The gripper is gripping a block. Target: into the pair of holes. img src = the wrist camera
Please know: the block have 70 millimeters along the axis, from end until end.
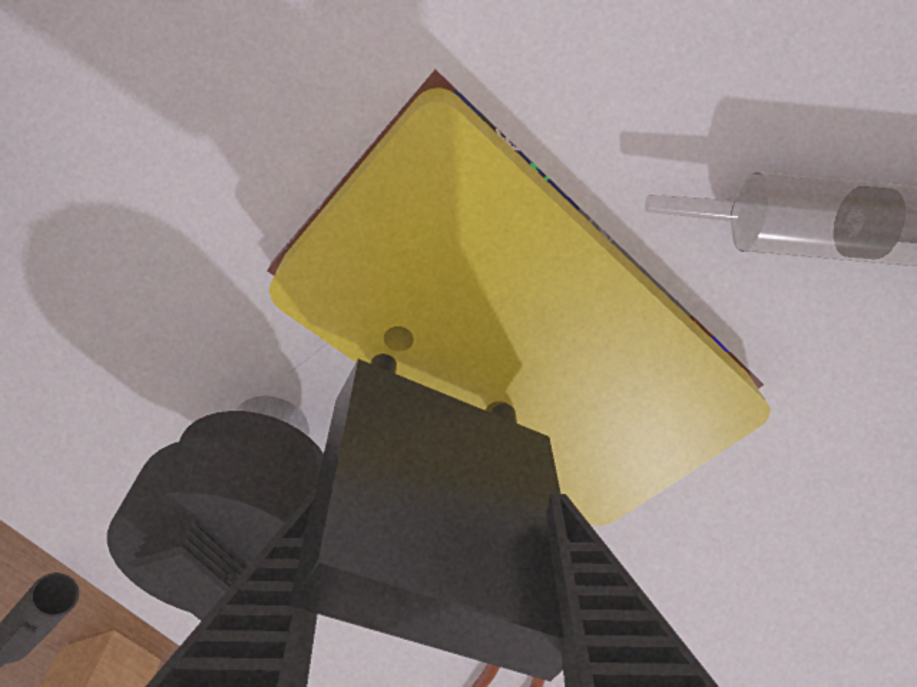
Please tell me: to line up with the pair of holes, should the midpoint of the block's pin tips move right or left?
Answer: right

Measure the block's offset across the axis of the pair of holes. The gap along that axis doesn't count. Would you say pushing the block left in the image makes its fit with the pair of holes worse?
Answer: Yes

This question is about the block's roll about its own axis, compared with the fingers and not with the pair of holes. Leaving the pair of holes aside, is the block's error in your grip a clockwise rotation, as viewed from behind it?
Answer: Yes

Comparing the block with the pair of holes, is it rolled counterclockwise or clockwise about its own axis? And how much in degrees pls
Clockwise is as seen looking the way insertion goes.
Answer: 15° counterclockwise

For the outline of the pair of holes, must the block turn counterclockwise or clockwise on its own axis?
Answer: clockwise

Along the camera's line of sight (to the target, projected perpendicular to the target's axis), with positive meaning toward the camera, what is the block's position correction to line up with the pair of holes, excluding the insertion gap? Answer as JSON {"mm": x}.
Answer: {"mm": 3}

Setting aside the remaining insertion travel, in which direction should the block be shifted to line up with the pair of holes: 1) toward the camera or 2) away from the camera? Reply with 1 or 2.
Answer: 1

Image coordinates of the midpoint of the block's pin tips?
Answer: (445,388)

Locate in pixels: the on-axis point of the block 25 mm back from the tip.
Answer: (445,453)

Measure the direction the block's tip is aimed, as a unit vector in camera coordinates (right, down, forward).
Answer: [-0.01, -0.55, 0.83]

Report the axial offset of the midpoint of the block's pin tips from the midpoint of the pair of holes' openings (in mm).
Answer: 1

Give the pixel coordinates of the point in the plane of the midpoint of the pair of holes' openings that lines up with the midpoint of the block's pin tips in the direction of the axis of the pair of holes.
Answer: (445,386)

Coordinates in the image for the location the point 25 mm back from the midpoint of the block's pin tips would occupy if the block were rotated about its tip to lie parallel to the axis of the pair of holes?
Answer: (444,452)

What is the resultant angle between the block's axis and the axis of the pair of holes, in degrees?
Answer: 0
